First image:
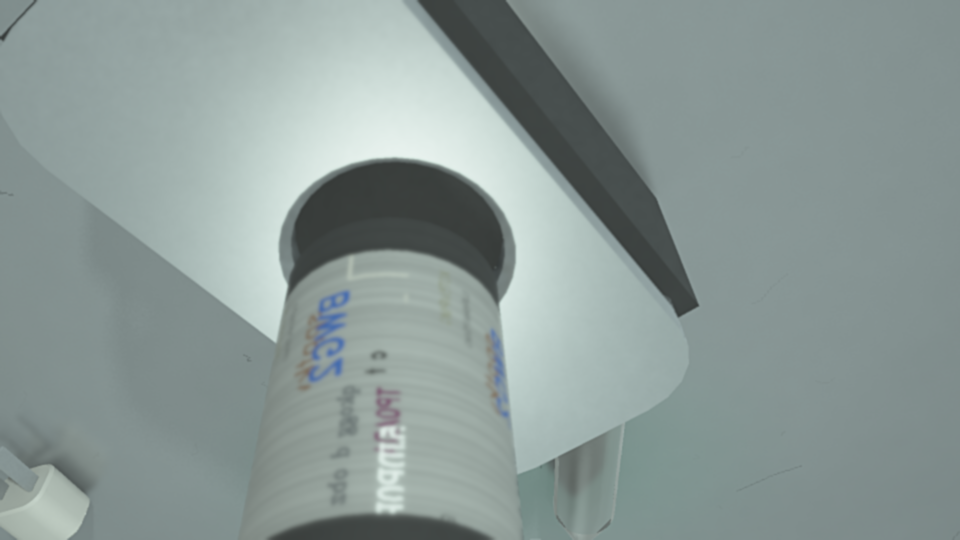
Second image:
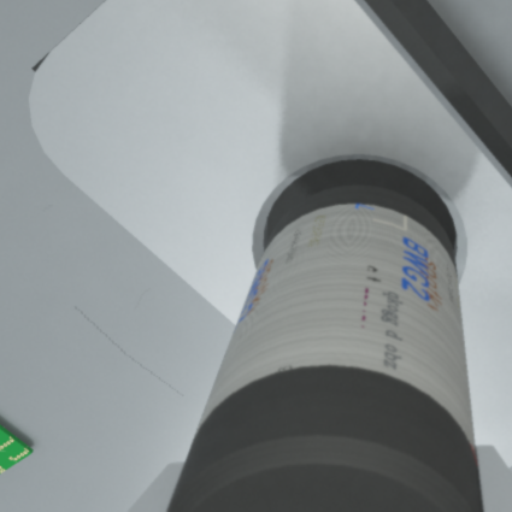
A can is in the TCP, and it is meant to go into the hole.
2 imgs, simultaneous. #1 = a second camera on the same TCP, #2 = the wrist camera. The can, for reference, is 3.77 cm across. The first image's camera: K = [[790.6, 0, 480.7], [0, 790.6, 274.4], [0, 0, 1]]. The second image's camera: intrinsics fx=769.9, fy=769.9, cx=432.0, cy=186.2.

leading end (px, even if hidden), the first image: [394, 293]
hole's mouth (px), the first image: [398, 260]
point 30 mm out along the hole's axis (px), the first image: [390, 374]
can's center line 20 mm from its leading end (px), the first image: [390, 376]
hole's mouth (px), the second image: [360, 252]
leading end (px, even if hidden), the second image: [360, 268]
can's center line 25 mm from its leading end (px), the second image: [351, 342]
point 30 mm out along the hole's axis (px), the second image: [352, 343]
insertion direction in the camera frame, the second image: [-0.03, -0.45, 0.89]
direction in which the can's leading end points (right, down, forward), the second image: [-0.02, -0.40, 0.92]
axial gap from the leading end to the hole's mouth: 8.1 mm
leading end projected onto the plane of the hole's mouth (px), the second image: [362, 247]
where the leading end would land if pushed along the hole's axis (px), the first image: [396, 265]

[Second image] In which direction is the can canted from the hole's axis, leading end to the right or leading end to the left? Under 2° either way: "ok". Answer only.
ok

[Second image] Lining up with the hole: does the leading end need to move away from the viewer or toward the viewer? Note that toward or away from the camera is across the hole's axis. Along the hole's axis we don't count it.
away

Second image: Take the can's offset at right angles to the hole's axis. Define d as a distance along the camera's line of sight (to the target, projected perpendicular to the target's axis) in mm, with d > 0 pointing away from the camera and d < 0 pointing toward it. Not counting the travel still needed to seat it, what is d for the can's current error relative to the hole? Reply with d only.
-1.3

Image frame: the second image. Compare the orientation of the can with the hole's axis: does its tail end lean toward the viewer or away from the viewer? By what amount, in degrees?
3° toward

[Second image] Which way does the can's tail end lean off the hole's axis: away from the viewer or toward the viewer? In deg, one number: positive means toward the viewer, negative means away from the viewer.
3

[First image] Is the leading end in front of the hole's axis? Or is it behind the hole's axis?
behind

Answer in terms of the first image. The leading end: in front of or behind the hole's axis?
behind
